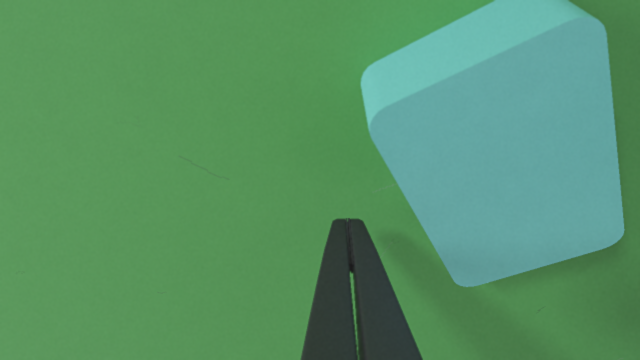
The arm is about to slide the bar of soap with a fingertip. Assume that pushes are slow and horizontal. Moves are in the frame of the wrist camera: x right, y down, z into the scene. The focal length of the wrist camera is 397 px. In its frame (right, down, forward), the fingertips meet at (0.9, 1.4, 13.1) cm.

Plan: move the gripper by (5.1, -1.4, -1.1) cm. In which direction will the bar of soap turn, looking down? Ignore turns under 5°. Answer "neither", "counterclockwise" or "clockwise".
counterclockwise

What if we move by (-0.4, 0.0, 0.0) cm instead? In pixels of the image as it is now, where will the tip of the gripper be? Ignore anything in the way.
(336, 222)

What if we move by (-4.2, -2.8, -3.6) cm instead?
(180, 121)

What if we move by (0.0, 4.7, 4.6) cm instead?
(340, 316)

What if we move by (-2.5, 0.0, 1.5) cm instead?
(276, 218)
